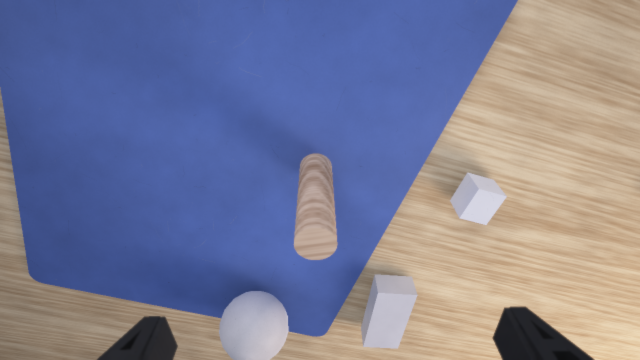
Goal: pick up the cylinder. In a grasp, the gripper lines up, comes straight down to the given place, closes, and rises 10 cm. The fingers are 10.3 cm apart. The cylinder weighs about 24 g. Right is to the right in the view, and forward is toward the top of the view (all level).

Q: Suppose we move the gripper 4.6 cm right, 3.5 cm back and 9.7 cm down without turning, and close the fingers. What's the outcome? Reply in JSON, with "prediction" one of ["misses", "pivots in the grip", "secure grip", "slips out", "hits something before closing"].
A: {"prediction": "hits something before closing"}
